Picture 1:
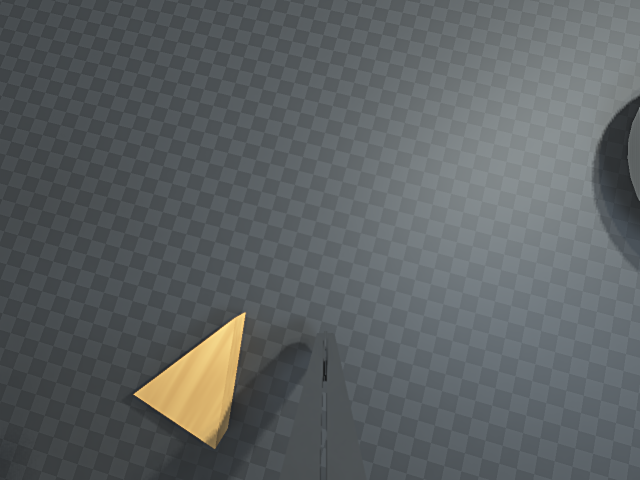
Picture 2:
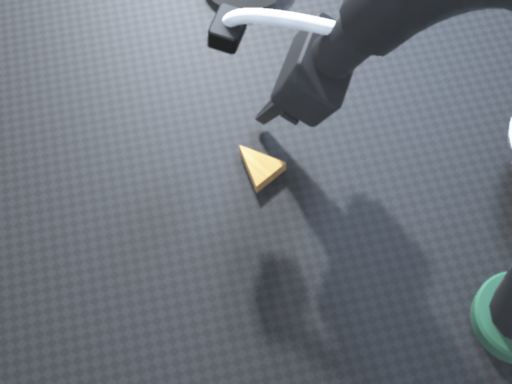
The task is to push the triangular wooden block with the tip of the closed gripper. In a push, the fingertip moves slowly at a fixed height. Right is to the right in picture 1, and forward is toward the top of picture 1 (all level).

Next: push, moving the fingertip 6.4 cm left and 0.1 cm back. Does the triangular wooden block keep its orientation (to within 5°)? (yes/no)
no

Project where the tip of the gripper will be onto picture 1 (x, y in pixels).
(188, 343)

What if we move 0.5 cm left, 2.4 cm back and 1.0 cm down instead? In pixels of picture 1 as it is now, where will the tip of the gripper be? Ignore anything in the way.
(315, 386)

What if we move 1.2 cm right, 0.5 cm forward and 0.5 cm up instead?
(351, 331)
